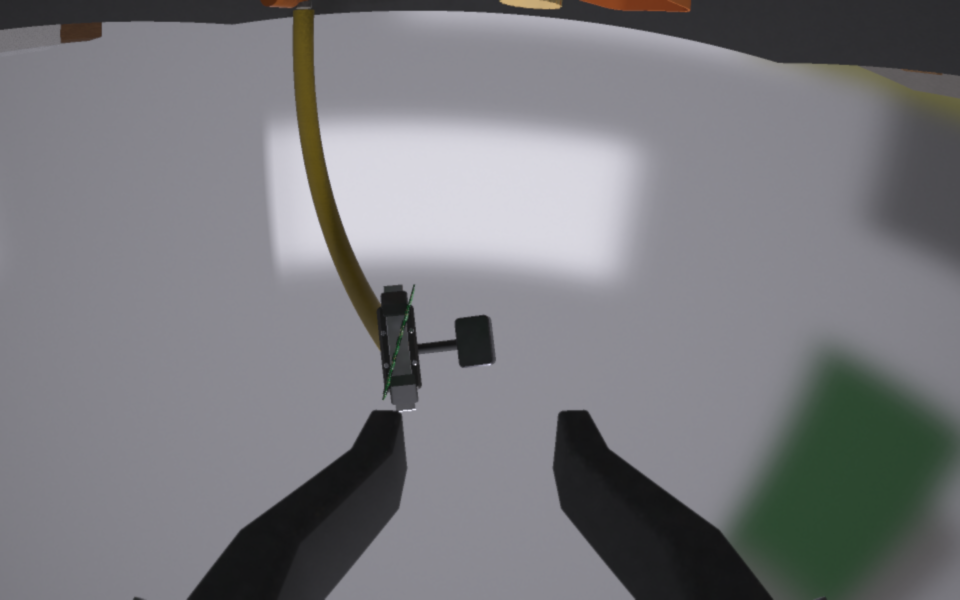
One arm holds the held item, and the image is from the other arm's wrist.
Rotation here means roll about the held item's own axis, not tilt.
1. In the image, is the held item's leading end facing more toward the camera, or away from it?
toward

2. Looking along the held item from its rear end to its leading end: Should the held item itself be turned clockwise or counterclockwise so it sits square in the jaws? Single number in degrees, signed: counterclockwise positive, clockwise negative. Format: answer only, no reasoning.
-21
